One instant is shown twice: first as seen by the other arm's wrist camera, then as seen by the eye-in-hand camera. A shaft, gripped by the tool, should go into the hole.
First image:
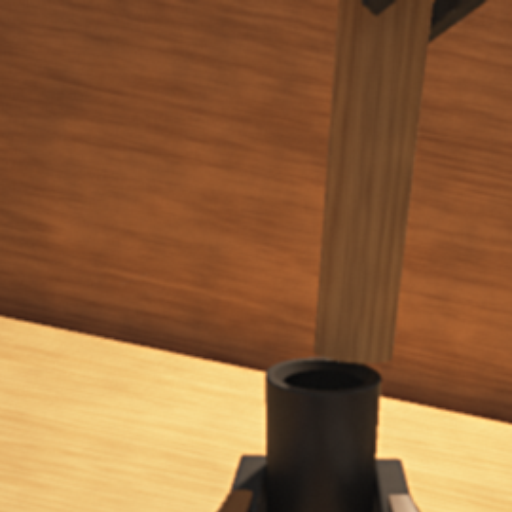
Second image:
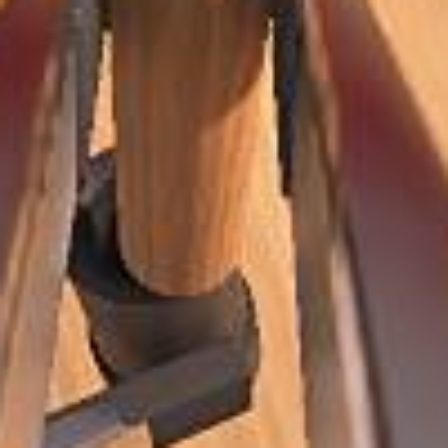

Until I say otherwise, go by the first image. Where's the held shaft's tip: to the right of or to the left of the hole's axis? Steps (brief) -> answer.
Tip at (352, 354), hole at (323, 374)
Gap along the axis ≈ 3.7 mm
Pushed straight in, it lands at (352, 369)
Its miss has a component of 28.8 px to the right
Scale that way ≈ 4.16 px/mm
Offset = 28.8 / 4.16 = 6.9 mm
Answer: Right

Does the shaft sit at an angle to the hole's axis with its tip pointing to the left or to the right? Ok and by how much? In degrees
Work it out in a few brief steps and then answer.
Tip at (352, 354)
50 mm back along its center line: (374, 122)
If it were straight, that would be at (363, 120)
The difference has a component of 11.5 px to the right
At about 4.74 px/mm, that's 11.5 / 4.74 = 2.4 mm
Its rear end leans asin(2.4 / 50) = 3° that way, so its tip points to the left
Answer: Left, 3°

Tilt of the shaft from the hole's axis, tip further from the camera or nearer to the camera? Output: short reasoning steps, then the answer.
If it were straight, the shaft would be seen about 74° from end-on
It's seen about 79° from end-on
Its rear end leans 79 - 74 = 5° further from the camera, so its tip points nearer to the camera
Answer: Nearer

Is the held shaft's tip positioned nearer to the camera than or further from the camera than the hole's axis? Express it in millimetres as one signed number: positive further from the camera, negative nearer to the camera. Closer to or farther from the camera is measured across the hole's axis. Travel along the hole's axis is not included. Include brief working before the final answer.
The first image: tip at (352, 354), hole at (323, 374)
The second image: tip at (181, 236), hole at (141, 218)
Let g be the gap along the axis, d the offset away from the first image's camera, and s the offset to the right in the first image
s ≈ 6.9 mm
In the first image it looks 4.9 mm out along the axis: 0.95 g + 0.31 d - 0.01 s = 4.9
In the second image it looks 5.1 mm across the axis (right is positive): 1.0 d + 0.09 s = 5.1
Solving: g = 3.8 mm, d = 4.5 mm
Answer: +4.5

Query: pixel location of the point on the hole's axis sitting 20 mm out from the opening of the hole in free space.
(325, 288)

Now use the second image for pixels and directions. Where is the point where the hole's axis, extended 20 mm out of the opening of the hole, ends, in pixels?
(125, 163)

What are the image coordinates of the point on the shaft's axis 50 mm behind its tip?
(186, 83)

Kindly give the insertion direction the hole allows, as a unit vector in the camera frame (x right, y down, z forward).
[0.07, 0.57, 0.82]

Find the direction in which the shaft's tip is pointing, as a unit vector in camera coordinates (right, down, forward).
[-0.04, 0.57, 0.82]

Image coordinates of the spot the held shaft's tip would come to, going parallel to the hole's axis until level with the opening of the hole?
(183, 245)
